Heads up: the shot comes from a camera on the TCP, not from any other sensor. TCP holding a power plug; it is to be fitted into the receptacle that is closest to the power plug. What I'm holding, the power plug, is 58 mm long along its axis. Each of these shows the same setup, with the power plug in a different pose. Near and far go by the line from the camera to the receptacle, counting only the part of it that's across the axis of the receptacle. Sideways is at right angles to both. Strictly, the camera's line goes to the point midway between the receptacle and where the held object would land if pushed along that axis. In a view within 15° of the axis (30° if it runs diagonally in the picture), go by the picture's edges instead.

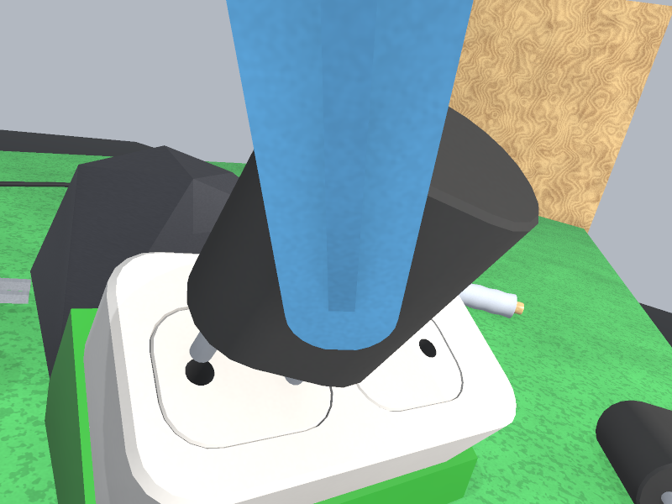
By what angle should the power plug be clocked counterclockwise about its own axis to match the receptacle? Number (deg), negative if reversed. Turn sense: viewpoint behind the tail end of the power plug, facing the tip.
21
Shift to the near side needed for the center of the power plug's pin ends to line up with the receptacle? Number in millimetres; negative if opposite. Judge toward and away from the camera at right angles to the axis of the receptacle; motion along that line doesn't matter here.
0
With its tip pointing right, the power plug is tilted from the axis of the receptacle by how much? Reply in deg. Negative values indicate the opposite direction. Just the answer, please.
0
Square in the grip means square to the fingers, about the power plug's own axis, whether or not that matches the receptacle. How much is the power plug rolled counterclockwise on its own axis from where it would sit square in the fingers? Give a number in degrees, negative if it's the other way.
5
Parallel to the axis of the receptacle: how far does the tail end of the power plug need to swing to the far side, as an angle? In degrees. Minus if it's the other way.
0
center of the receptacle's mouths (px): (247, 366)
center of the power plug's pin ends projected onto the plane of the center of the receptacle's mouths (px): (247, 365)
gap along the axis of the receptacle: 0 mm

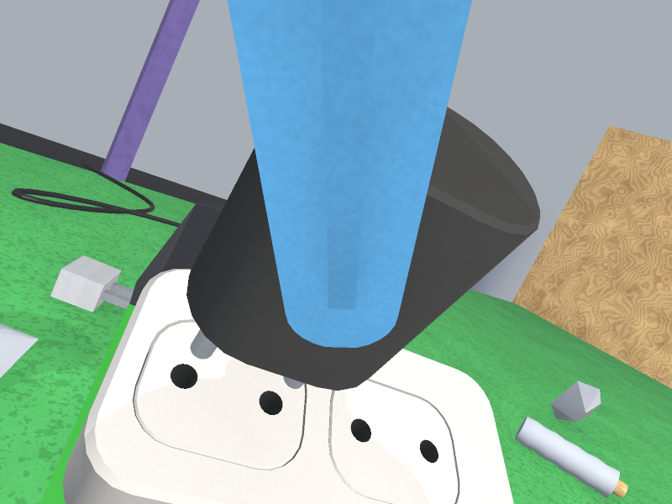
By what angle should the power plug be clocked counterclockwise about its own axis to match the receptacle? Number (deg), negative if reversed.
0
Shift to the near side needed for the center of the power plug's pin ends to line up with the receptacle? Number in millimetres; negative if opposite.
0
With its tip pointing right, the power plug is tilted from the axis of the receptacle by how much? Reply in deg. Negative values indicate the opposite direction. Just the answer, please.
0
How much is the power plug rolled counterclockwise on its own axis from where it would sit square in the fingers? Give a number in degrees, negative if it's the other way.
0
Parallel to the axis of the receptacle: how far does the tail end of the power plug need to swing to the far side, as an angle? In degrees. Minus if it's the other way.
0
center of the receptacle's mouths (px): (228, 389)
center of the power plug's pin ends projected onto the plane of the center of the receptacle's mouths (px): (228, 389)
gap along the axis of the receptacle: 10 mm

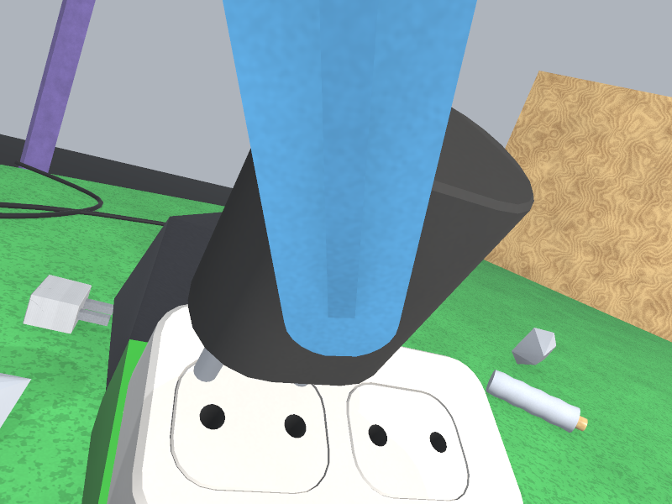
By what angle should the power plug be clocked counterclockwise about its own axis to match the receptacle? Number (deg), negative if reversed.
-5
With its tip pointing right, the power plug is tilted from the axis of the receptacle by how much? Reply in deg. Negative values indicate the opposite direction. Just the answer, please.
3
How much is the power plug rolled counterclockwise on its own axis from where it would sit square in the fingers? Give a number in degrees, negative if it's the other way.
15
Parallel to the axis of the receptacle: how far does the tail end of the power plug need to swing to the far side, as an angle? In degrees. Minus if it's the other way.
-1
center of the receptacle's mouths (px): (255, 421)
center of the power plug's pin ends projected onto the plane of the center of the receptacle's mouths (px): (224, 410)
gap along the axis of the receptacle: 16 mm

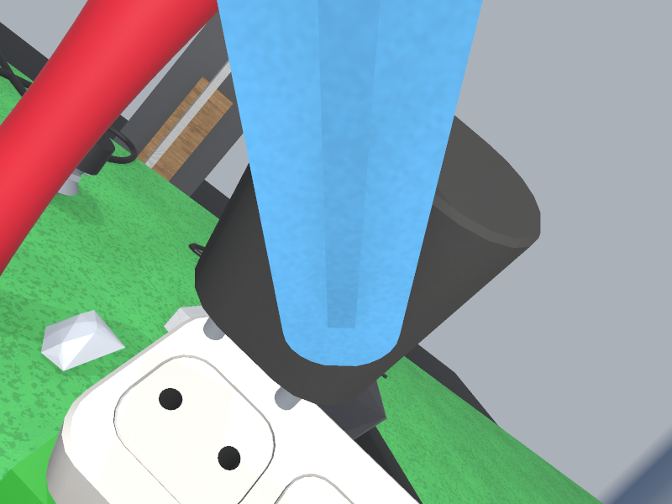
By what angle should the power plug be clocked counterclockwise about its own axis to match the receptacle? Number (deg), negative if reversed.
0
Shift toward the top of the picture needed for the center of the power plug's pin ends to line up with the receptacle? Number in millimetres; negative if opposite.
0
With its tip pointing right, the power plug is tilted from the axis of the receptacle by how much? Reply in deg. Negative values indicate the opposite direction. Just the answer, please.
0
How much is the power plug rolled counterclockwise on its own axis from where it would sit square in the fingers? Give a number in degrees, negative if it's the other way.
-31
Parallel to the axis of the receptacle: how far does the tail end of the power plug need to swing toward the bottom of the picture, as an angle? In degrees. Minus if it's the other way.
0
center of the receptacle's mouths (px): (199, 428)
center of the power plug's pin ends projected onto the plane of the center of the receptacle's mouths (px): (199, 427)
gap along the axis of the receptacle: 29 mm

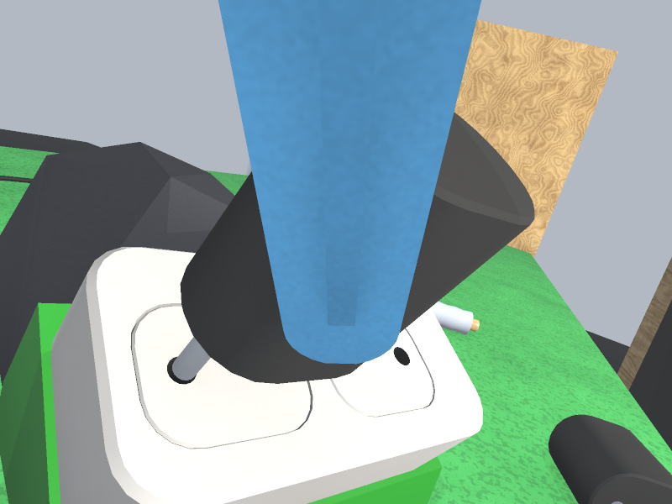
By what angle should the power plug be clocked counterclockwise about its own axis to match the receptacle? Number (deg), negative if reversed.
0
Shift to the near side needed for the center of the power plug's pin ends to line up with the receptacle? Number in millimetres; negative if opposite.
0
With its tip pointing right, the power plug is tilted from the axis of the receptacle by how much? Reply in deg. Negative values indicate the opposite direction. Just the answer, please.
0
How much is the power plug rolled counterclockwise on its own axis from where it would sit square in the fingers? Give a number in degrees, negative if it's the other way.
26
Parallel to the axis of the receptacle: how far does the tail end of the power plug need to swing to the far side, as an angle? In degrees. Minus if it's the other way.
0
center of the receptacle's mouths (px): (229, 367)
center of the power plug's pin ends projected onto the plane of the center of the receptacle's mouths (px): (229, 369)
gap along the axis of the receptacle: 1 mm

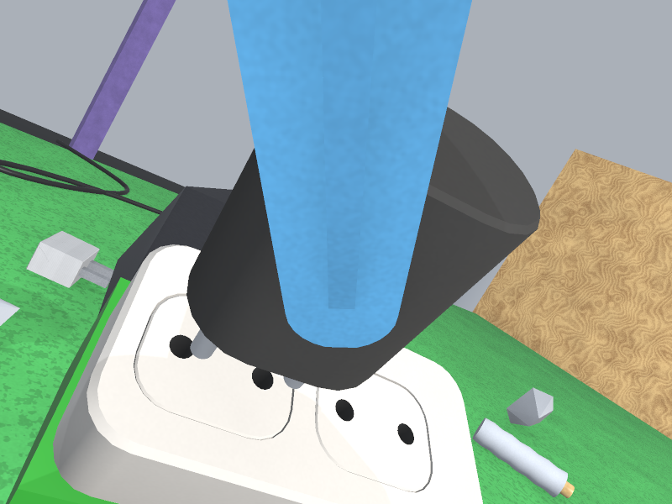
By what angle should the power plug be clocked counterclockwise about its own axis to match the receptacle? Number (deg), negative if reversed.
0
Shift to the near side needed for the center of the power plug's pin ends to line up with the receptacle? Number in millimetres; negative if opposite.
-5
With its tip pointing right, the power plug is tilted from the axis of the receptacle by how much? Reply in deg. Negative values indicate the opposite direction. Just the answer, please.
5
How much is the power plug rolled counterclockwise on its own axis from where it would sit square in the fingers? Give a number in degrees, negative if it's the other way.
0
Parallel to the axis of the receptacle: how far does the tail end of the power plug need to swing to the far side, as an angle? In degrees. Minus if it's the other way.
3
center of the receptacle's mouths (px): (223, 362)
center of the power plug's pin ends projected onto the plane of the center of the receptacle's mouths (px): (223, 389)
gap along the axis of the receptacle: 11 mm

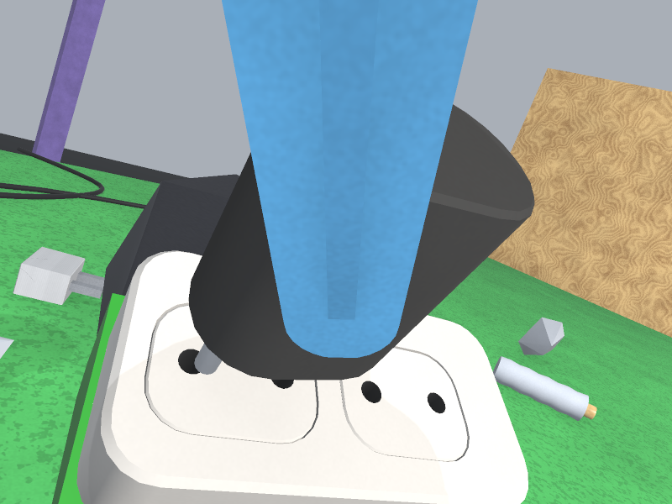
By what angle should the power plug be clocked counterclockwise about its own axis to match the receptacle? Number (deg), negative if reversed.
-9
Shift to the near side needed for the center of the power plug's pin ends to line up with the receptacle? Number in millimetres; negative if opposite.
-1
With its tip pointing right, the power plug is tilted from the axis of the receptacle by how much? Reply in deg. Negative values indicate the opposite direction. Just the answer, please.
1
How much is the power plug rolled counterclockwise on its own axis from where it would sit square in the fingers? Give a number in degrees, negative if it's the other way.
17
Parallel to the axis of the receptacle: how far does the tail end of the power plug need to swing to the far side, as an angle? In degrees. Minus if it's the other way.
1
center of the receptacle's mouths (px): (239, 369)
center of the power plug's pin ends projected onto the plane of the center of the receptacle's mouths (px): (244, 377)
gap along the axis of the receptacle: 5 mm

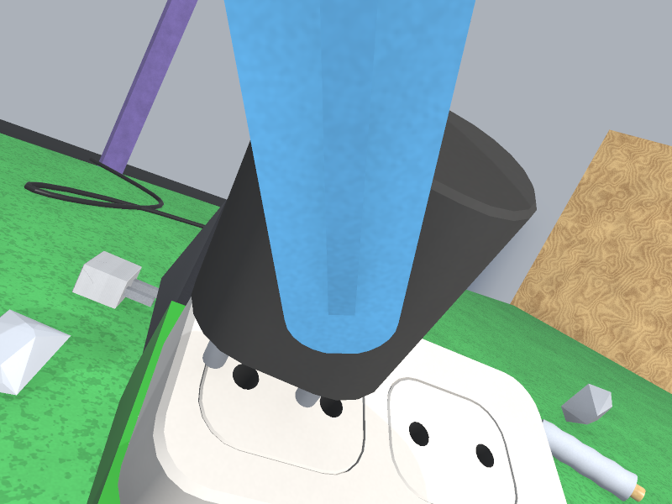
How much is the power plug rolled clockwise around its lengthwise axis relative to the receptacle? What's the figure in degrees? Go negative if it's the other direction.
9
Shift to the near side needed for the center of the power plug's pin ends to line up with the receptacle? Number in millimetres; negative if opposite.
-4
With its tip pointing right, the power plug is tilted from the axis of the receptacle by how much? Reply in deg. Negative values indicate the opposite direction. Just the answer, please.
6
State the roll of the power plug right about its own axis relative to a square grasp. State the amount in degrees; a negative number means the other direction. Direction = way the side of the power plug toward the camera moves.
-9
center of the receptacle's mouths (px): (290, 391)
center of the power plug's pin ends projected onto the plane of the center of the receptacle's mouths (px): (256, 382)
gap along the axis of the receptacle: 1 mm
